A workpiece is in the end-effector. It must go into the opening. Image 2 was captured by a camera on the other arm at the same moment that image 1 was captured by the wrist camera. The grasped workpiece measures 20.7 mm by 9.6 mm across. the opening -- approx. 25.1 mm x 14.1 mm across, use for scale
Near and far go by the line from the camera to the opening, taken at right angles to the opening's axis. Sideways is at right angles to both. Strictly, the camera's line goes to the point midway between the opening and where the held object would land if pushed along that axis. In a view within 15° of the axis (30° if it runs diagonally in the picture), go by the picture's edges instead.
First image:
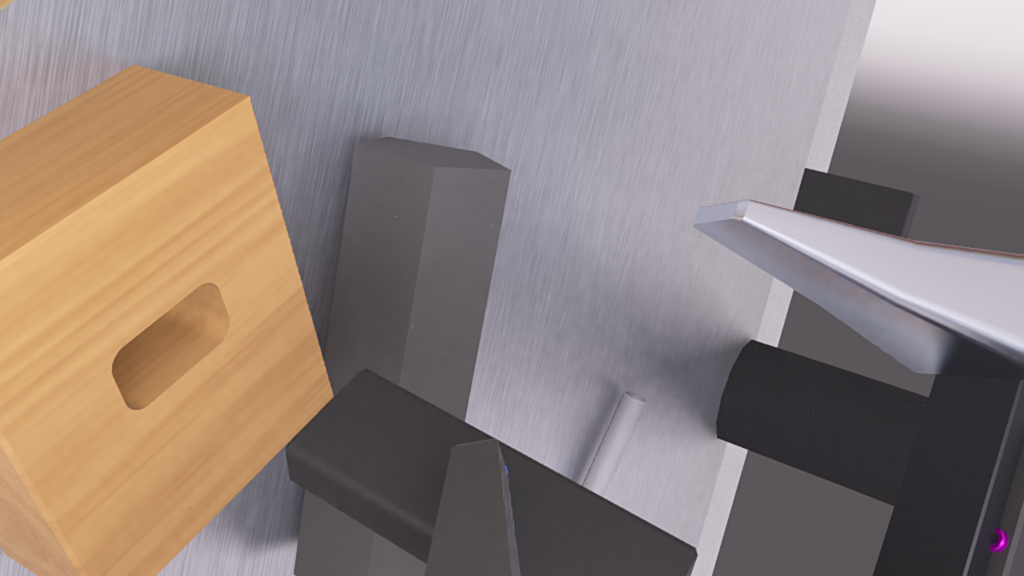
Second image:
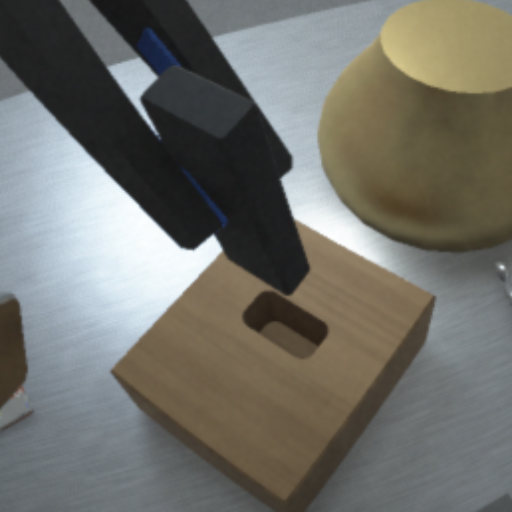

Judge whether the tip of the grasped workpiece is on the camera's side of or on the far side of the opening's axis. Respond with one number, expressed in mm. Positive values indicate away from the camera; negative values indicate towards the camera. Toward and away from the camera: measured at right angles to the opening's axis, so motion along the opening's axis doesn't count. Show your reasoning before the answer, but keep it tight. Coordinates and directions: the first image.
The first image: tip at x=326, y=421, opening at x=174, y=345
The second image: tip at x=268, y=262, opening at x=284, y=323
Let g be the gap along the axis, d the offset away from the first image's camera, and s the offset downward in the first image
s ≈ 1.1 mm
In the first image it looks 26.9 mm out along the axis: 0.73 g + 0.68 d = 26.9
In the second image it looks 15.3 mm out along the axis: 0.48 g - 0.85 d + 0.21 s = 15.3
Solving: g = 35.0 mm, d = 2.0 mm
Final answer: 2.0
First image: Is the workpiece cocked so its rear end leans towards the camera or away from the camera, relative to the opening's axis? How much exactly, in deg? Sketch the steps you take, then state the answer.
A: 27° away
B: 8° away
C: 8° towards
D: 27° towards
If it were straight, the workpiece would be seen about 56° from end-on
It's seen about 64° from end-on
Its rear end leans 64 - 56 = 8° away from the camera, so its tip points towards the camera
Final answer: B
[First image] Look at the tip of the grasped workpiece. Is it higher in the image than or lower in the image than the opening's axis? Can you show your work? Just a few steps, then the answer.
Tip at x=326, y=421, opening at x=174, y=345
Gap along the axis ≈ 35.0 mm
Pushed straight in, it lands at x=178, y=353
Its miss has a component of 6.1 px down in the image
Scale that way ≈ 5.74 px/mm
Offset = 6.1 / 5.74 = 1.1 mm
Final answer: lower
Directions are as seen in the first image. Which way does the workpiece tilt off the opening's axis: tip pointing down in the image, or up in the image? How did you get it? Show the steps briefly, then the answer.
Tip at x=326, y=421
30 mm back along its center line: x=481, y=510
If it were straight, that would be at x=479, y=491
The difference has a component of 17.7 px down in the image
At about 6.79 px/mm, that's 17.7 / 6.79 = 2.6 mm
Its rear end leans asin(2.6 / 30) = 5° that way, so its tip points up in the image
Final answer: up
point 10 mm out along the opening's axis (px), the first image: x=214, y=363
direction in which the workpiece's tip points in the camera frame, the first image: [-0.85, -0.40, 0.35]
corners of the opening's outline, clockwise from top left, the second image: x=265, y=286, x=334, y=327, x=305, y=363, x=236, y=319
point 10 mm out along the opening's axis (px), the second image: x=281, y=306
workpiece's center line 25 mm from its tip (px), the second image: x=244, y=211
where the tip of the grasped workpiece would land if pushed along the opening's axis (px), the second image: x=280, y=329
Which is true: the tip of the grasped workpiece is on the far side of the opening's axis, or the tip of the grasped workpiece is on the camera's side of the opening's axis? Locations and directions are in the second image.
camera's side
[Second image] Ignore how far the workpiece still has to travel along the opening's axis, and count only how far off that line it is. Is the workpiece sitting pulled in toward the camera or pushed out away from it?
Pulled in toward the camera, 1.6 mm.
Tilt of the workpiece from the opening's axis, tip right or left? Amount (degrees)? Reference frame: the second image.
7° right
